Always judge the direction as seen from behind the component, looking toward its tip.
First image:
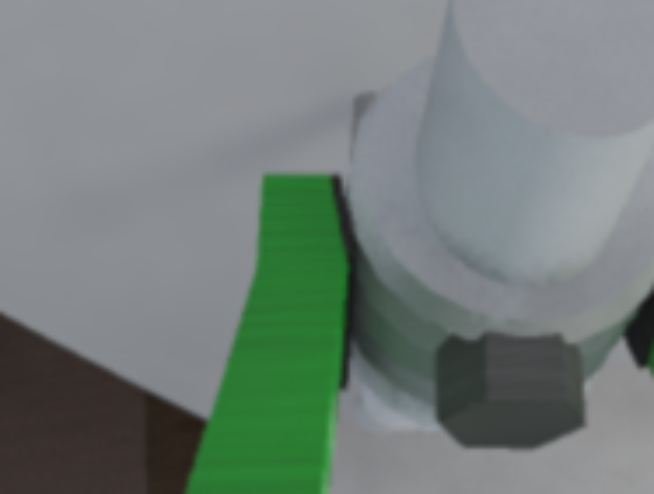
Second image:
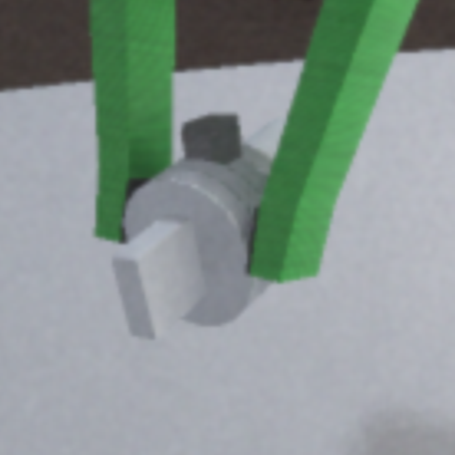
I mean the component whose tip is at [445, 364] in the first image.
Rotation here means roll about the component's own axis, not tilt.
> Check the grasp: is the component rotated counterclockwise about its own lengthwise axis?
no
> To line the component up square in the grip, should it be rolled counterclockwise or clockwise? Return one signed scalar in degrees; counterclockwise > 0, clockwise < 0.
7
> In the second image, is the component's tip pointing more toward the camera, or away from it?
toward
